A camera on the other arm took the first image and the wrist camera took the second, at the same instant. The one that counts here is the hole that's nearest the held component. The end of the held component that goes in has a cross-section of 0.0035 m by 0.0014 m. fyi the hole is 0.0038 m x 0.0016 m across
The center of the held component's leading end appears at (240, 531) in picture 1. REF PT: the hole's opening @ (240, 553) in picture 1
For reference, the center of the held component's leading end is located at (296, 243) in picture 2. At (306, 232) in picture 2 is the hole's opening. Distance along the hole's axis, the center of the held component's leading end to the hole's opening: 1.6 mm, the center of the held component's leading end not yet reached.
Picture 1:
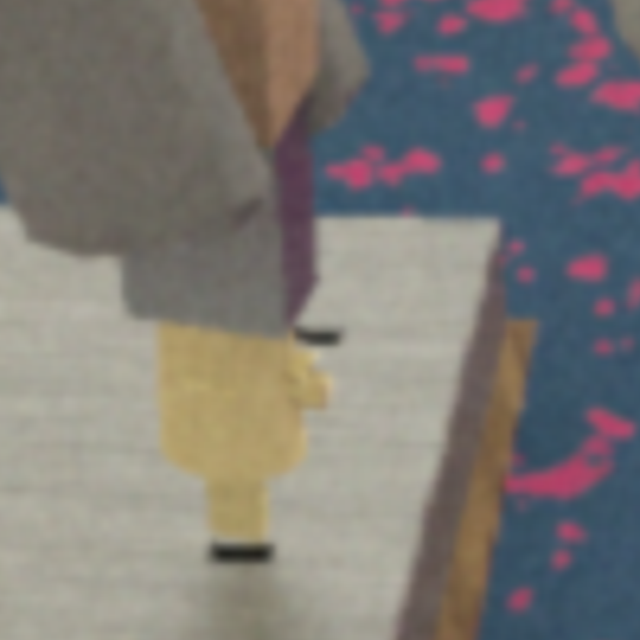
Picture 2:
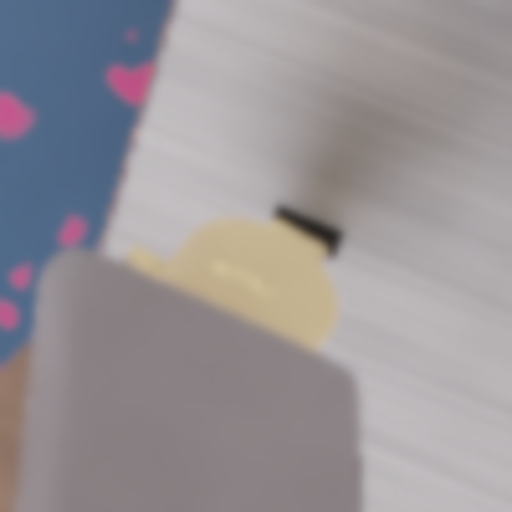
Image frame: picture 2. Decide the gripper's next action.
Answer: Swing the held component's back end 5° down in the image, pivoting on its leading end. Twist it 7° counterclockwise, as seen from its back end. Then slide it straight in.

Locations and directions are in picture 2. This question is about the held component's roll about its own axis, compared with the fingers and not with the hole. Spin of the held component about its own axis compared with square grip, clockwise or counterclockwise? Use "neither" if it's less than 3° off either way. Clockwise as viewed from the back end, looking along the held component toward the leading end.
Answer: Counterclockwise
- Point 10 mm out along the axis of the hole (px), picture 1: (227, 420)
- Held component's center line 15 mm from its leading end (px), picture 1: (225, 338)
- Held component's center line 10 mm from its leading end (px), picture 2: (240, 306)
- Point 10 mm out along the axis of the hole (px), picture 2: (253, 308)
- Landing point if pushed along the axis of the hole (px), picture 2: (304, 231)
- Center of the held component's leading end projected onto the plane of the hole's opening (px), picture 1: (242, 553)
